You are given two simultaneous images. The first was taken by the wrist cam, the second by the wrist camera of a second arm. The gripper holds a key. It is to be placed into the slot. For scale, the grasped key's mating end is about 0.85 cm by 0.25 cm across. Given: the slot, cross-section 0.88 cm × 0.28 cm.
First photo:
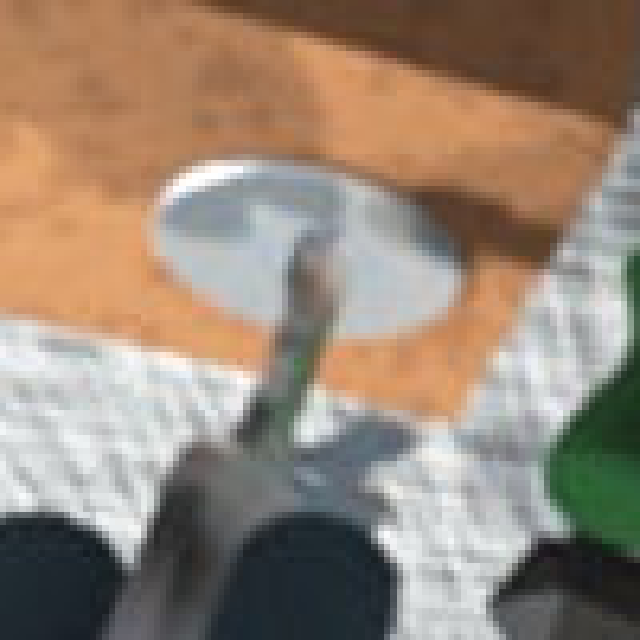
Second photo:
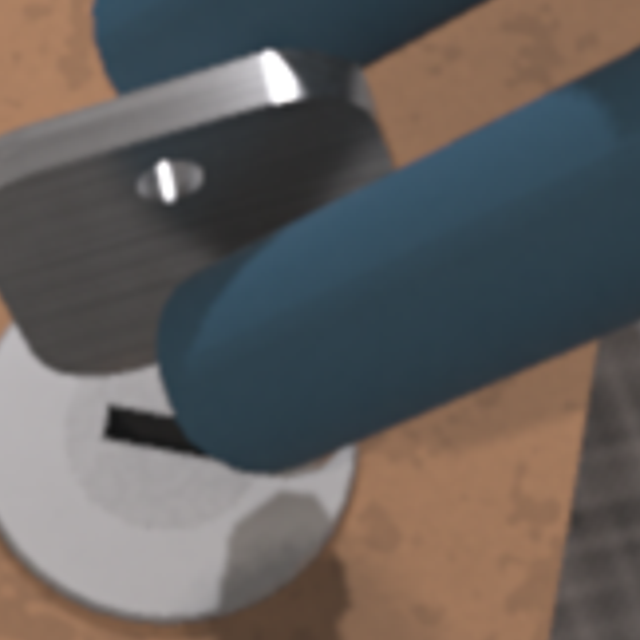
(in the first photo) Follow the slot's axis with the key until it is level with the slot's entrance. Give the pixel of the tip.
[341, 206]
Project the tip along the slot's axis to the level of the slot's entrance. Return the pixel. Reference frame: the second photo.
[297, 470]
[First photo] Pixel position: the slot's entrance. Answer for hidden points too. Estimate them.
[308, 259]
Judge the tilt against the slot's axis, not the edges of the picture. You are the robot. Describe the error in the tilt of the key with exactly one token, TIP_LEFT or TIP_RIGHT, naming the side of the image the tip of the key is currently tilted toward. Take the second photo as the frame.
TIP_RIGHT
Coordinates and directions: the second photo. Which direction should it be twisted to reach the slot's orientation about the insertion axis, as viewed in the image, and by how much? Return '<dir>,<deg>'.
clockwise,21
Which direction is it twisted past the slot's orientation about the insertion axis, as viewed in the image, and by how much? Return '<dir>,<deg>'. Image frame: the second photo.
counterclockwise,21
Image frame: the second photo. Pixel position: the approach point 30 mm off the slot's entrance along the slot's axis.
[197, 297]
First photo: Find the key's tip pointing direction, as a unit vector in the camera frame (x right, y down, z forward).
[0.31, -0.93, 0.18]
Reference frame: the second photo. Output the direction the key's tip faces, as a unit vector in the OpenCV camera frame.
[0.31, 0.40, 0.86]
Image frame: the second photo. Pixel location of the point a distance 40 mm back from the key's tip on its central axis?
[172, 174]
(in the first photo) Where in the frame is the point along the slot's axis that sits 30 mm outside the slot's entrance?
[250, 561]
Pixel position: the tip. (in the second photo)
[300, 460]
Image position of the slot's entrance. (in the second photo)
[164, 433]
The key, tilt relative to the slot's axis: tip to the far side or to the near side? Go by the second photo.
near side
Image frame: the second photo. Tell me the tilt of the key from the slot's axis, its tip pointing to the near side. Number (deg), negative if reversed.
6
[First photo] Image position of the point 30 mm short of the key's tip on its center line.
[215, 561]
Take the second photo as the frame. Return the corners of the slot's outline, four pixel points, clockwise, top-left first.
[108, 403], [228, 426], [221, 463], [100, 440]
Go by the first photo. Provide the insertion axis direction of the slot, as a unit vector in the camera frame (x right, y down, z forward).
[0.08, -0.89, 0.45]
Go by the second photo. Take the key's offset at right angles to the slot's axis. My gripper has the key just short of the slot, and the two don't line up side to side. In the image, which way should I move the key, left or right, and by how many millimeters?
Left, 10 mm
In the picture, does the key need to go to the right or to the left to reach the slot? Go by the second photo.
It needs to go to the left.
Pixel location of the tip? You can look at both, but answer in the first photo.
[337, 231]
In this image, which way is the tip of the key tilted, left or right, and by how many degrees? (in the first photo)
Right, 9 degrees
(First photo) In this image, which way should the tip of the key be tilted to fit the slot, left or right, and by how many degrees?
Left, 9 degrees
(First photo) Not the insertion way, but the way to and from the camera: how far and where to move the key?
10 mm farther from the camera
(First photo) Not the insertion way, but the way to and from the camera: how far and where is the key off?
10 mm too close to the camera
